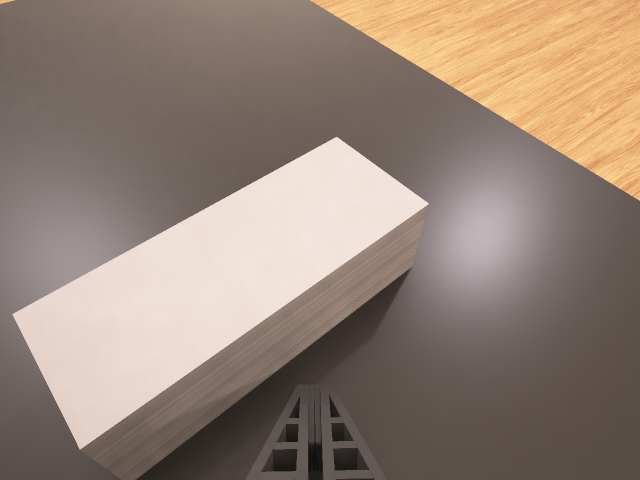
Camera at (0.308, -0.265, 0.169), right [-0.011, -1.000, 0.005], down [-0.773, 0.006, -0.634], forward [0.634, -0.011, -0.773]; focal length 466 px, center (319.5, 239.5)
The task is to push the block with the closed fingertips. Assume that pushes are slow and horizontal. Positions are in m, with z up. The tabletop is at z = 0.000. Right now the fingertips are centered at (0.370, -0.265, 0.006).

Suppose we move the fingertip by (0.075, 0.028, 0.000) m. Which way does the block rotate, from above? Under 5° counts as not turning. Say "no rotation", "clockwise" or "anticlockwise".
anticlockwise

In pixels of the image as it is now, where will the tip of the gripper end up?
(252, 234)

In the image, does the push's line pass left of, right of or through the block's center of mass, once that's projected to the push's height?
Right of it
